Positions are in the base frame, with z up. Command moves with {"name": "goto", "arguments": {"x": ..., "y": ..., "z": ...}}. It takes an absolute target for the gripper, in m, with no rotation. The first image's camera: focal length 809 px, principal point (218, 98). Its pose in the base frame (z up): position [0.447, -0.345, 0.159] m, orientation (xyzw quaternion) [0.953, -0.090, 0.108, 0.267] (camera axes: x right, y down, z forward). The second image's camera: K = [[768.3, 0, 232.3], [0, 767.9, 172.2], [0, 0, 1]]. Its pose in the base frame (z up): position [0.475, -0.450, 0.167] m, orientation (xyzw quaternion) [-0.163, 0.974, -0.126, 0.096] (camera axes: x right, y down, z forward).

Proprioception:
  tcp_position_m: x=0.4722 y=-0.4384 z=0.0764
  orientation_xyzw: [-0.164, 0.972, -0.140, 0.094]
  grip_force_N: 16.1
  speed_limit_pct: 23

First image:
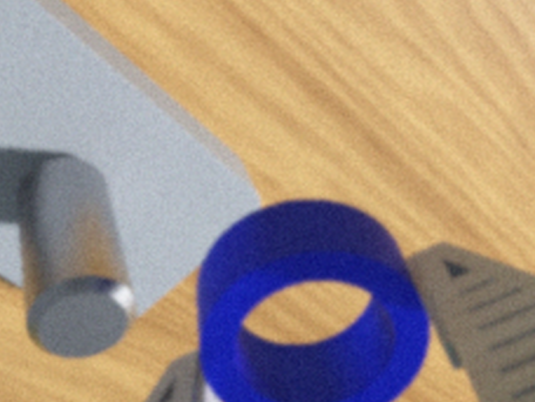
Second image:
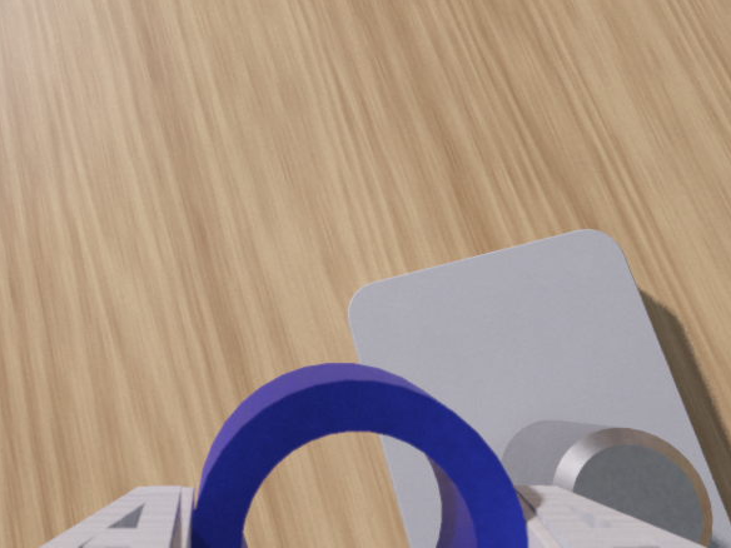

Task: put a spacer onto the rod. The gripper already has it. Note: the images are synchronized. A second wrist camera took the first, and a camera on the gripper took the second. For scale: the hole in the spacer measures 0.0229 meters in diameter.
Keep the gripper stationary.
{"name": "goto", "arguments": {"x": 0.4722, "y": -0.4384, "z": 0.0764}}
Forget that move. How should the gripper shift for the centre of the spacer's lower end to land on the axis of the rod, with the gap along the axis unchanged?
{"name": "goto", "arguments": {"x": 0.4372, "y": -0.4499, "z": 0.0764}}
